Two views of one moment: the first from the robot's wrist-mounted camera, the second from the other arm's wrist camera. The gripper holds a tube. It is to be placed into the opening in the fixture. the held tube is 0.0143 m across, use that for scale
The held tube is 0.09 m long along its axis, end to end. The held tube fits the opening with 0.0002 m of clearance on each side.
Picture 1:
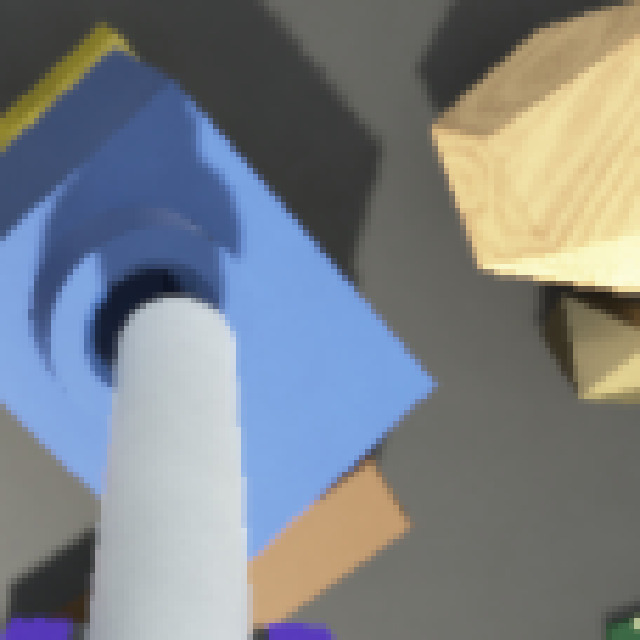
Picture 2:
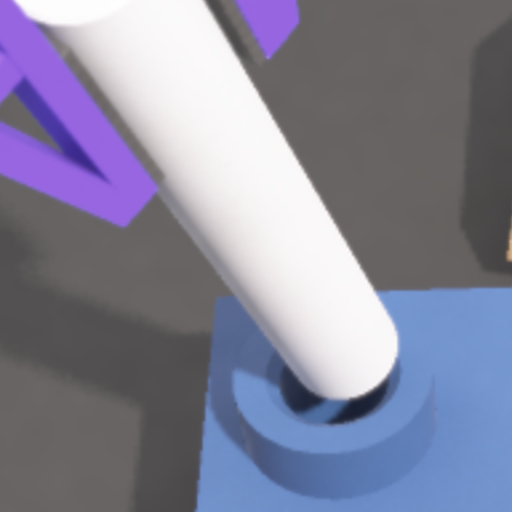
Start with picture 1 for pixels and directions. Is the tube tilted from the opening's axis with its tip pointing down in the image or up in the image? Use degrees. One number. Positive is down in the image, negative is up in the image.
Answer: -3
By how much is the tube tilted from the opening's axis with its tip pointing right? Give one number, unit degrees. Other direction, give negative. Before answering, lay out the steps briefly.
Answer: Tip at (176, 352)
50 mm back along its center line: (171, 555)
If it were straight, that would be at (337, 518)
The difference has a component of 157.1 px left
At about 9.95 px/mm, that's 157.1 / 9.95 = 15.8 mm
Its back end leans asin(15.8 / 50) = 18° that way, so its tip points right
So: +18
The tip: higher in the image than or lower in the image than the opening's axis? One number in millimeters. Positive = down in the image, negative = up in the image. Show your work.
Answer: Tip at (176, 352), opening at (153, 330)
Gap along the axis ≈ 4.9 mm
Pushed straight in, it lands at (164, 339)
Its miss has a component of 9.8 px down in the image
Scale that way ≈ 7.63 px/mm
Offset = 9.8 / 7.63 = 1.3 mm
So: +1.3
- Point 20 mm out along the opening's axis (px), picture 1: (206, 385)
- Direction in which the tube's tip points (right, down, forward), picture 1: [0.07, -0.21, 0.98]
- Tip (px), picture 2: (344, 348)
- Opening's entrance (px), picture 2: (333, 373)
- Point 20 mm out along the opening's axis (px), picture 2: (318, 273)
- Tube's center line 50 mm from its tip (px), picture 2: (224, 169)
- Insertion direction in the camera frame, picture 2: [-0.03, 0.62, 0.78]
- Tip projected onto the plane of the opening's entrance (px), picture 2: (347, 371)
